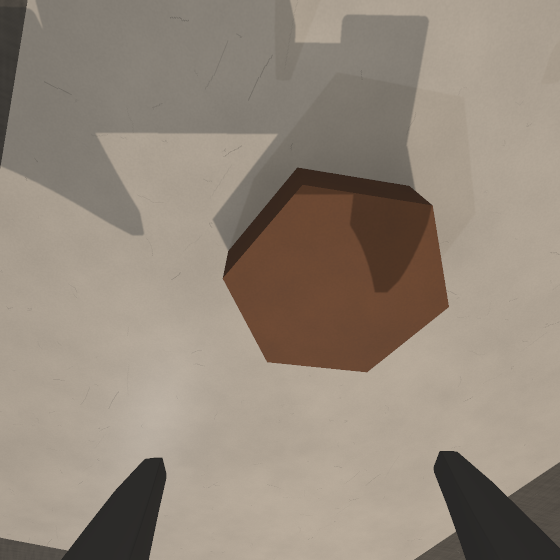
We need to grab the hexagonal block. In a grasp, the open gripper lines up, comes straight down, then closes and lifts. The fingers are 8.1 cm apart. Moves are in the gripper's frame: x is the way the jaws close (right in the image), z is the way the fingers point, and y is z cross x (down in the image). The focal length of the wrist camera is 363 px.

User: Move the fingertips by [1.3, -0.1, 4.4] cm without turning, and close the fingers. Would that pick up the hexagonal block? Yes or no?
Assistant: No

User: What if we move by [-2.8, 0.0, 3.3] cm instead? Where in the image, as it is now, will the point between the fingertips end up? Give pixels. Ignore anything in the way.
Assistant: [220, 381]
